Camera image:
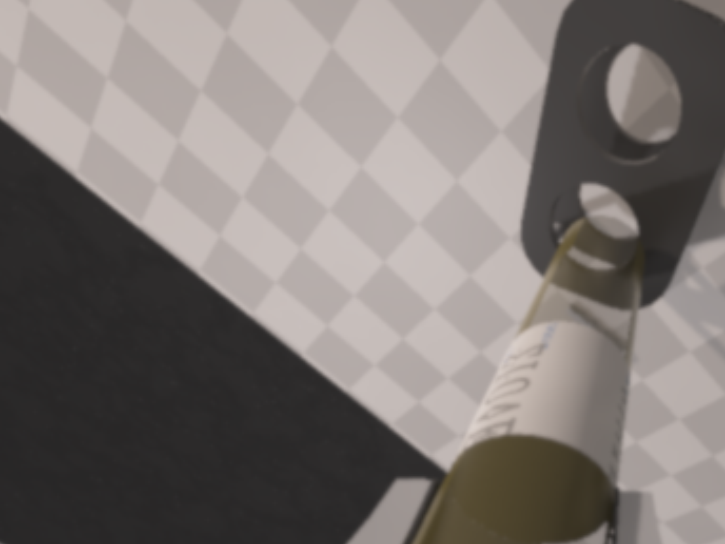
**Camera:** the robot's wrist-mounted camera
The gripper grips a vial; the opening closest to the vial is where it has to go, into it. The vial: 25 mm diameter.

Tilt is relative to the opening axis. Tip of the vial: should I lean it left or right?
Right.

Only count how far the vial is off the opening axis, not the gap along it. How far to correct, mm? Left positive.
4.7 mm

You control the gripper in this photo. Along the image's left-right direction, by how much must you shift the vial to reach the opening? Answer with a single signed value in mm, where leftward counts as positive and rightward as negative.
+4.7 mm

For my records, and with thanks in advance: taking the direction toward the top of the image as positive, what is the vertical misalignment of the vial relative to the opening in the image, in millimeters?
-4.6 mm

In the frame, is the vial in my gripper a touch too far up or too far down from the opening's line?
down
